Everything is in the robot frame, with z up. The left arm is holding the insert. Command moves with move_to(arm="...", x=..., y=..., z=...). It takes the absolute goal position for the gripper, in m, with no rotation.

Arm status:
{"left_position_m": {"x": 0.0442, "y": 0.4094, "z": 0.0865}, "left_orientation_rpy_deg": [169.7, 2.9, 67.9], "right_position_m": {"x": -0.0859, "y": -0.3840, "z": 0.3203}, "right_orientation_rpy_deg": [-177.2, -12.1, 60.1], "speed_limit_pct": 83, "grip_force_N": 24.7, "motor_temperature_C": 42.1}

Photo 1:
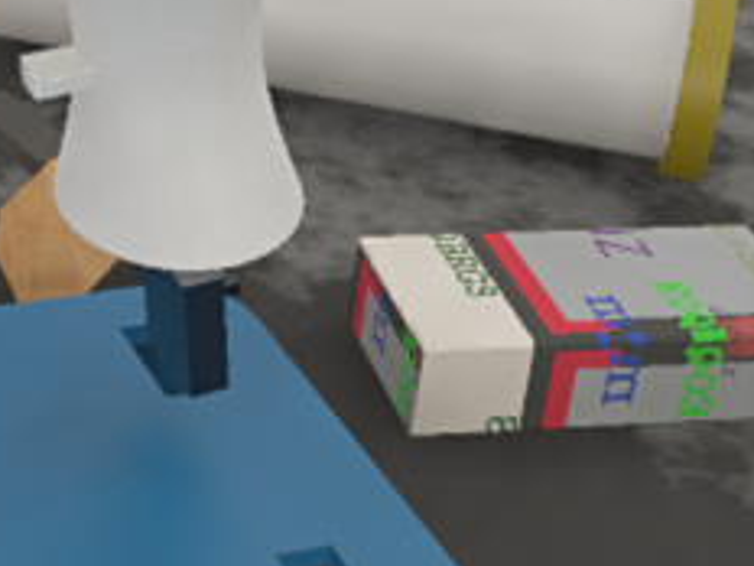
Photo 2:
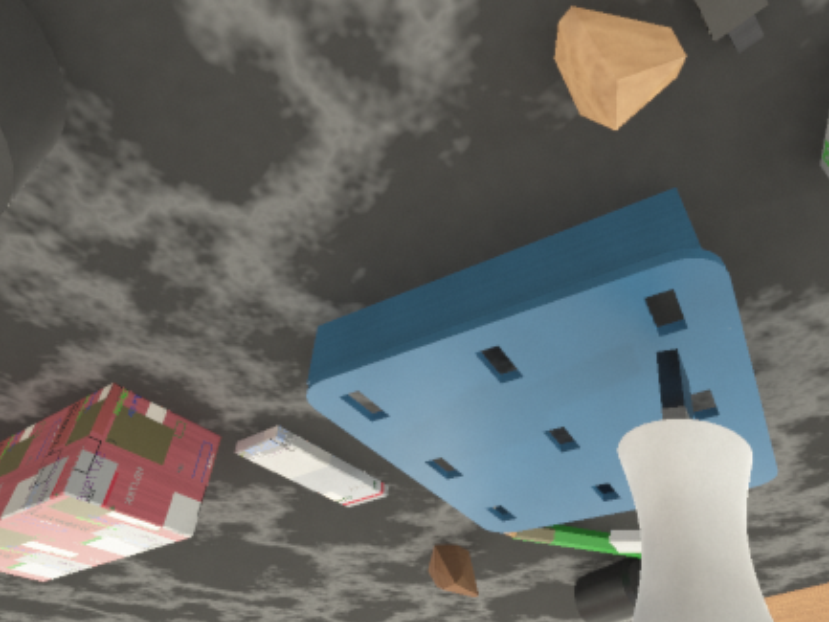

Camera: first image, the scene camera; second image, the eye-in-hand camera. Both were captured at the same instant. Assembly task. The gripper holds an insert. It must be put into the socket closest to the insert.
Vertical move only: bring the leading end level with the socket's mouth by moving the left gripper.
move_to(arm="left", x=0.0442, y=0.4094, z=0.0799)
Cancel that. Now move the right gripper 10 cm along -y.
move_to(arm="right", x=-0.0859, y=-0.4840, z=0.3203)
